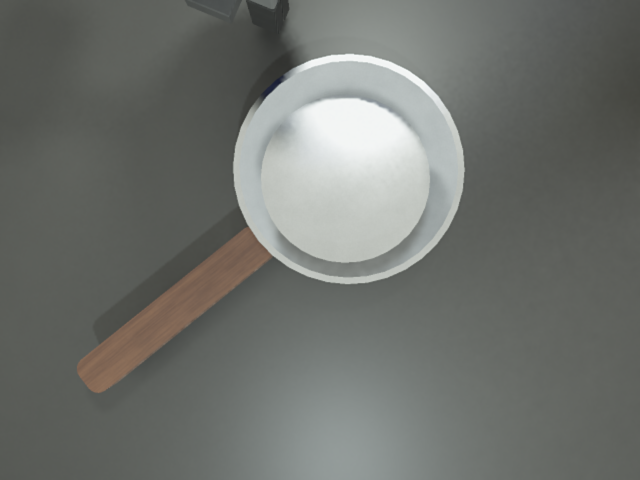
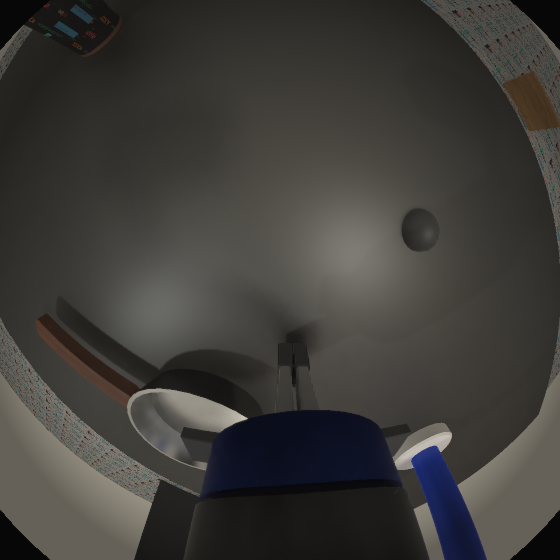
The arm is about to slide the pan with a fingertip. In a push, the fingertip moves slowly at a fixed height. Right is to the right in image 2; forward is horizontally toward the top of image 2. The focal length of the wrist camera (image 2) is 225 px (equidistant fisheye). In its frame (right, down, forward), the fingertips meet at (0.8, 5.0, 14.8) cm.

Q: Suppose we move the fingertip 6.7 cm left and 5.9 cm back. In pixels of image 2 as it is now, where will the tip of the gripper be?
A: (210, 405)

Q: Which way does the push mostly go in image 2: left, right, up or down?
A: left

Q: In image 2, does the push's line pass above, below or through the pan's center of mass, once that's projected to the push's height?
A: Through it

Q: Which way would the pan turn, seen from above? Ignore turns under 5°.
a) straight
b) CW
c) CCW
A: a
